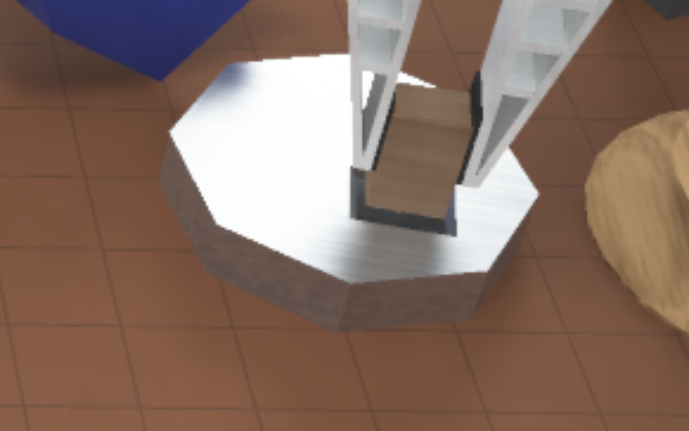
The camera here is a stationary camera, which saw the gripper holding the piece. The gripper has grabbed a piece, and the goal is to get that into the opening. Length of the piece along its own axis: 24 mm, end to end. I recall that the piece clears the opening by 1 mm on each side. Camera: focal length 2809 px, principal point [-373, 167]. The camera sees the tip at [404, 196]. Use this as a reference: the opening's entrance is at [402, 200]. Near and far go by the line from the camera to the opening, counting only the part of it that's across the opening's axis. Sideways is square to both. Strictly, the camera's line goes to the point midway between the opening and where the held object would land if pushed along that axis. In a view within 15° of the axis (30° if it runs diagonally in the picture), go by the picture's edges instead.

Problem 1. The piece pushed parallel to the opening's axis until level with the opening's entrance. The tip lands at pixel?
[402, 200]

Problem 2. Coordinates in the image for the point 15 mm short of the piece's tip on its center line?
[422, 137]

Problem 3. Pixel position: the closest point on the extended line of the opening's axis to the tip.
[404, 196]

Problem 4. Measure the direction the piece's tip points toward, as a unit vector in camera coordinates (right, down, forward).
[-0.05, 0.76, 0.65]

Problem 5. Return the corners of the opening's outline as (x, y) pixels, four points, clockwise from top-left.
[358, 172], [446, 187], [448, 230], [357, 214]

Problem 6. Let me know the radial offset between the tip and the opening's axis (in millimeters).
0.0

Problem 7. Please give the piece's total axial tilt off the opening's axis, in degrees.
0
